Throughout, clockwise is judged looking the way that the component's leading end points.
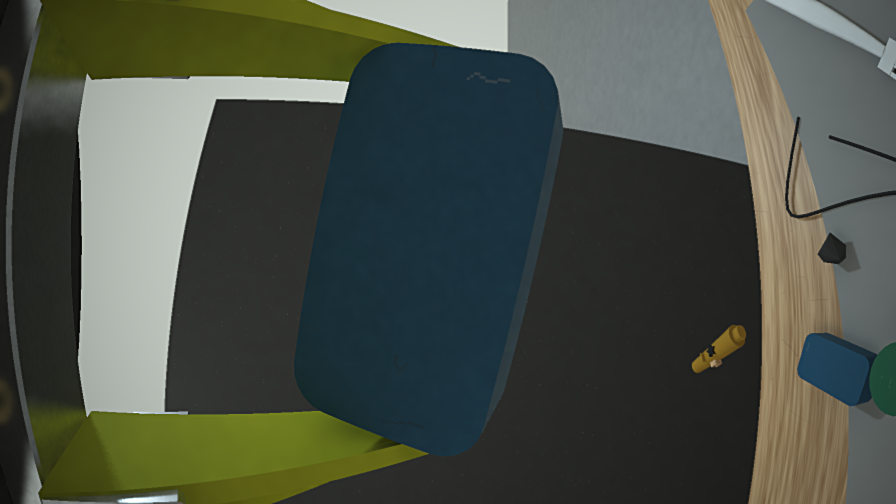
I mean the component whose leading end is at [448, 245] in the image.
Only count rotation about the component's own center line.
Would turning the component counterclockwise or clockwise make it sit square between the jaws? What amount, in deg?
Counterclockwise, 12.8 degrees
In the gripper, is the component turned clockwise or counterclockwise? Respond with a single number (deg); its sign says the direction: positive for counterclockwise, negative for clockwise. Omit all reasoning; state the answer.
-12.8
